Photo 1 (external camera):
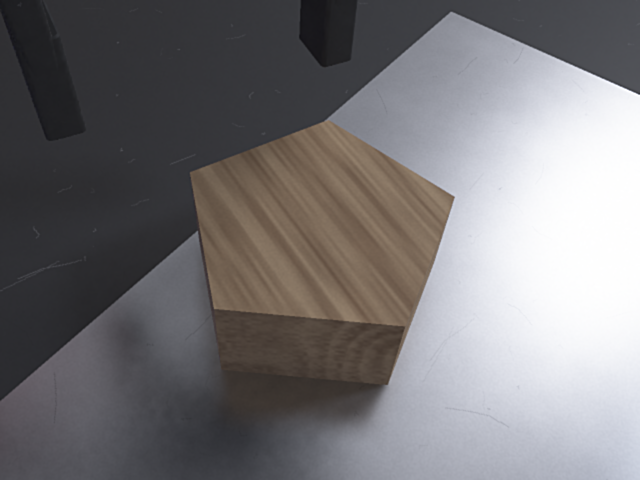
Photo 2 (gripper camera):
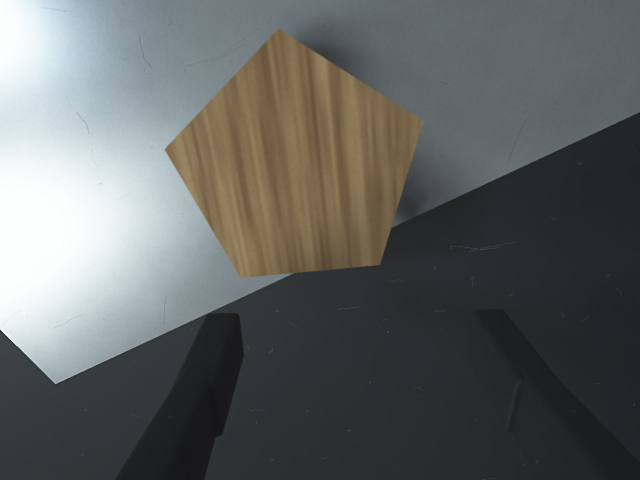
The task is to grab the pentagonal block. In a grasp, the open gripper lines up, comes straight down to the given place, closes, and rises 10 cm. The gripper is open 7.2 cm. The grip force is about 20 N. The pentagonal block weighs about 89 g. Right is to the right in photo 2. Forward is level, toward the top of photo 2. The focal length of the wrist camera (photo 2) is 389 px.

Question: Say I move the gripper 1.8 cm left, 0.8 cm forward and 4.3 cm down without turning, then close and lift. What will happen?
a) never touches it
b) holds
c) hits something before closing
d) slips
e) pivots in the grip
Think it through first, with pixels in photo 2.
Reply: Open fingertips: [216, 255] and [390, 252]
Their height above the table: 1.2 cm
Way in: clear.
The fingers overlap it by 2.2 cm from their tips.
Width at the pads: 5.2 cm
Once gripped, the pads press on it about 20° from head-on.
Weight: about 89 g
Center of mass: [299, 166], 3.4 cm horizontally from the middle of where it's gripped
The pads can hold that.
Answer: b

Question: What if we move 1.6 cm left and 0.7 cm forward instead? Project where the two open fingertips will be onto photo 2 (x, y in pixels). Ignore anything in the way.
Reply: [189, 318] and [419, 314]

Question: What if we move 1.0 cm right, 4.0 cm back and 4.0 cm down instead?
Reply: [286, 353] and [444, 351]

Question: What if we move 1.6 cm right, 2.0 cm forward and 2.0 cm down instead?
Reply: [294, 252] and [501, 249]

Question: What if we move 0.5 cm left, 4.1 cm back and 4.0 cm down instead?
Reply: [254, 356] and [412, 353]

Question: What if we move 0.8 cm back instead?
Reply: [244, 355] and [463, 352]

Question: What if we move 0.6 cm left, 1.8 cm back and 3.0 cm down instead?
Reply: [244, 325] and [419, 323]

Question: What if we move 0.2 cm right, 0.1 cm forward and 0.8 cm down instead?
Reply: [252, 319] and [465, 316]
